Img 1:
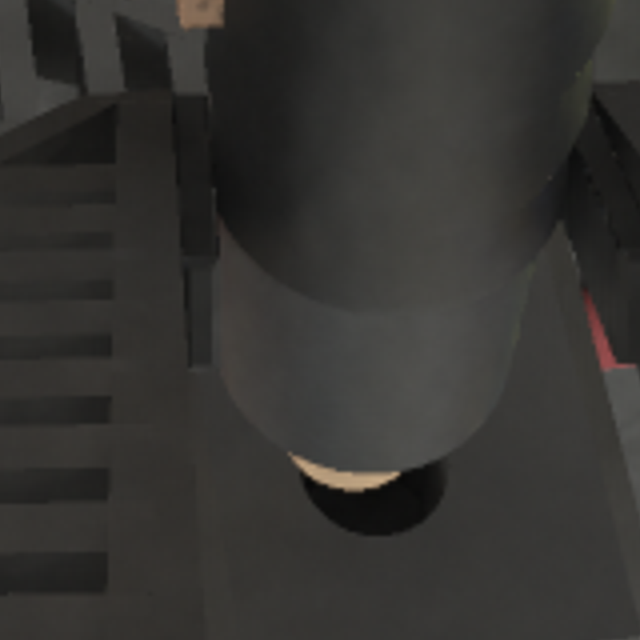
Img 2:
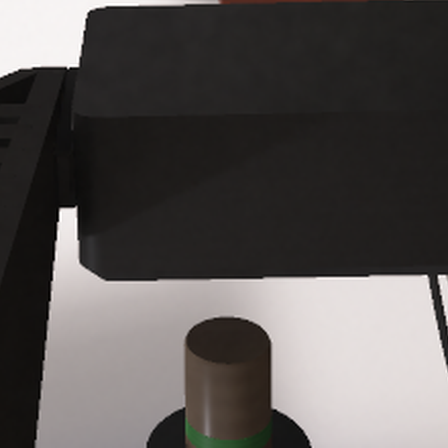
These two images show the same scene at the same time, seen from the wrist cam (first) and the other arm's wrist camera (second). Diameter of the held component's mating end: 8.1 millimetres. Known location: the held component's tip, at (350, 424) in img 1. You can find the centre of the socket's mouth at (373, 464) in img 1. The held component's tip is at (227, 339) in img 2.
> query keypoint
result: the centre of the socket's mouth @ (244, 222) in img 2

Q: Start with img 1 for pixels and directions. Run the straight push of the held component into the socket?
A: No. Shift the held component 0.2 cm right and 0.2 cm away from the camera. Then push it straight in.
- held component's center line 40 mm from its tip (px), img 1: (397, 58)
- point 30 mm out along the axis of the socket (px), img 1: (408, 234)
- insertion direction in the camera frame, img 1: [0.04, 0.58, 0.81]
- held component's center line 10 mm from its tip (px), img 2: (228, 432)
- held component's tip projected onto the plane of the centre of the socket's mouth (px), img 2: (226, 235)
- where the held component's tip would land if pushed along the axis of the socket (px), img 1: (340, 496)
